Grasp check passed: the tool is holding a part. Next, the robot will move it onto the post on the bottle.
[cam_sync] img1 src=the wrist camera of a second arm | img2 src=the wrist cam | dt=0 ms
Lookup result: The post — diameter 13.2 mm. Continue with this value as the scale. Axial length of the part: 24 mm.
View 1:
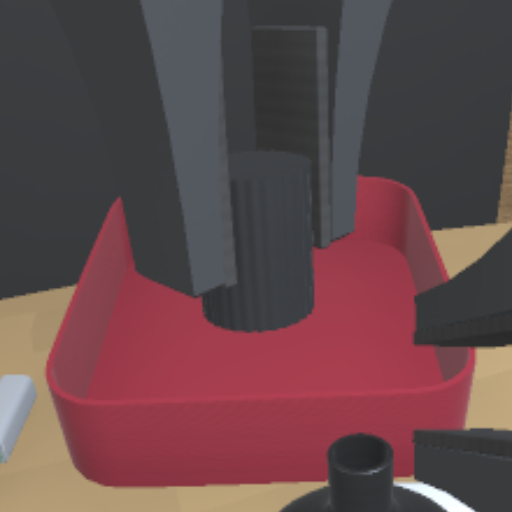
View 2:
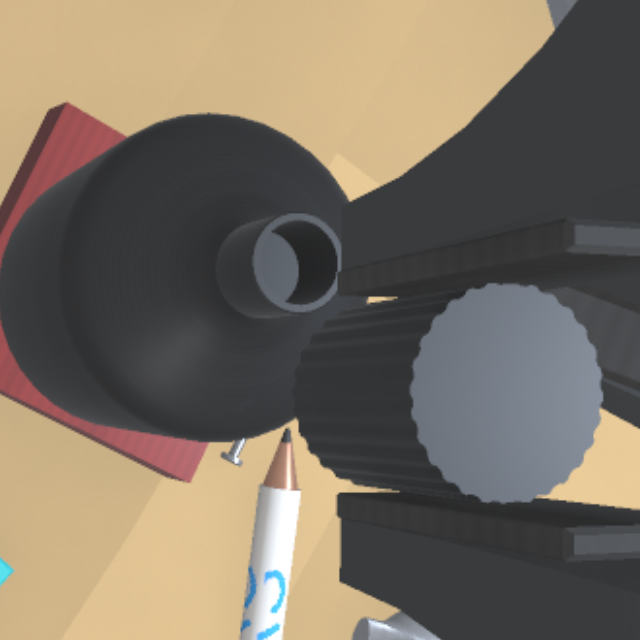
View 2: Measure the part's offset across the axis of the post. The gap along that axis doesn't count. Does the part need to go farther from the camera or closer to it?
Farther from the camera, by 9 mm.
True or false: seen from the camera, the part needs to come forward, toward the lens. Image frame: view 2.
False
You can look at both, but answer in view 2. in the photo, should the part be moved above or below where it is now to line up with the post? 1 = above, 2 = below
1
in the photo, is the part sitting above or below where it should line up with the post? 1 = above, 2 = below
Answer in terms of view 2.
2
